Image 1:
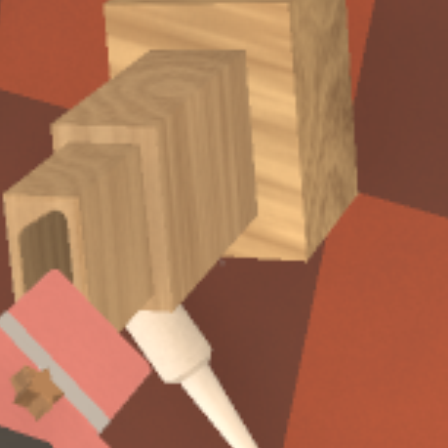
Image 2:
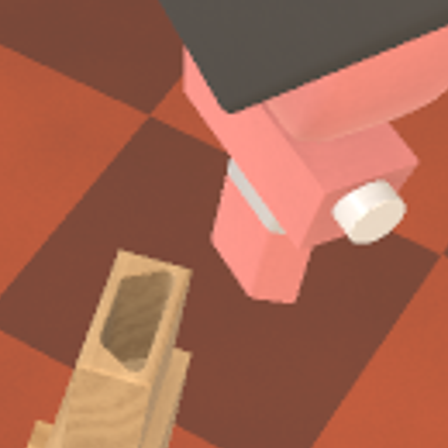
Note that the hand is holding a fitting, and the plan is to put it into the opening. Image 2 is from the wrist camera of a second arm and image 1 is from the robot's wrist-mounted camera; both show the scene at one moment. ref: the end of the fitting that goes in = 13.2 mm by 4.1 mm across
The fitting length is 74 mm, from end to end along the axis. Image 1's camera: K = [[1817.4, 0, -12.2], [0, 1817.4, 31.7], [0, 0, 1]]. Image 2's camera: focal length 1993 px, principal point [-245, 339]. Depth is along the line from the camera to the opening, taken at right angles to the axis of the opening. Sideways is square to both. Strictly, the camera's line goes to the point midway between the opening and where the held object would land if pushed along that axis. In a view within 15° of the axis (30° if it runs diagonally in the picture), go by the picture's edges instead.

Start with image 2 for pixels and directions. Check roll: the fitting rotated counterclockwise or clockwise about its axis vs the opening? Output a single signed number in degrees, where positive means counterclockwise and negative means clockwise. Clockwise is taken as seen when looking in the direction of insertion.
43
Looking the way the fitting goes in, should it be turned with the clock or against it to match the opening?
With it
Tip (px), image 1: [91, 329]
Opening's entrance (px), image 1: [47, 278]
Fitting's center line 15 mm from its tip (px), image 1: [26, 397]
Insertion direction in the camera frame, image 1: [0.43, -0.25, 0.87]
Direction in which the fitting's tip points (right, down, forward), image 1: [0.43, -0.26, 0.87]
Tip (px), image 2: [246, 263]
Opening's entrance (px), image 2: [135, 315]
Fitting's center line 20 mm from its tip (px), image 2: [281, 135]
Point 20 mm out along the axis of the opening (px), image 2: [159, 197]
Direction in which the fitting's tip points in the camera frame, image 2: [0.03, 0.60, 0.80]
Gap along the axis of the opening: 12.8 mm
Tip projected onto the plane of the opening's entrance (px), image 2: [227, 336]
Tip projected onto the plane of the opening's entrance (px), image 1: [139, 278]
